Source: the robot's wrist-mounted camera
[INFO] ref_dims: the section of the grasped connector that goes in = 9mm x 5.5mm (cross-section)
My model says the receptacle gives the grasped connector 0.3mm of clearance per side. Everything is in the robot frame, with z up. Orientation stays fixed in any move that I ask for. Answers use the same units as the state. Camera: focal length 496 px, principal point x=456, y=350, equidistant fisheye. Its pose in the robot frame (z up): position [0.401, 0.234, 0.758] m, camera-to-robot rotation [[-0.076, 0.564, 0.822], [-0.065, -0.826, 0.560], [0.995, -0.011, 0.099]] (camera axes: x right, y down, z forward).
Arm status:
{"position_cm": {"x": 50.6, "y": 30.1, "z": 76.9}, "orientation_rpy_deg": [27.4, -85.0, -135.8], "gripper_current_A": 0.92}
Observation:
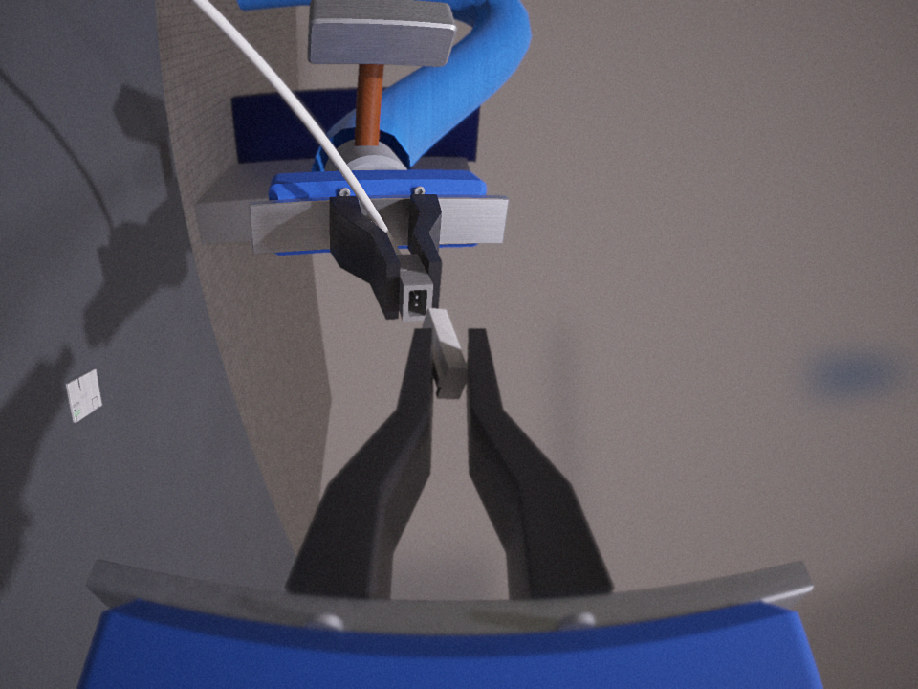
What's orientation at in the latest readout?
[27.4, -85.0, -135.8]
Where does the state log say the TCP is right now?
{"x": 50.6, "y": 30.1, "z": 76.9}
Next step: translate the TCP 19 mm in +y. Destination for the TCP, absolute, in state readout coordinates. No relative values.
{"x": 50.6, "y": 32.0, "z": 76.9}
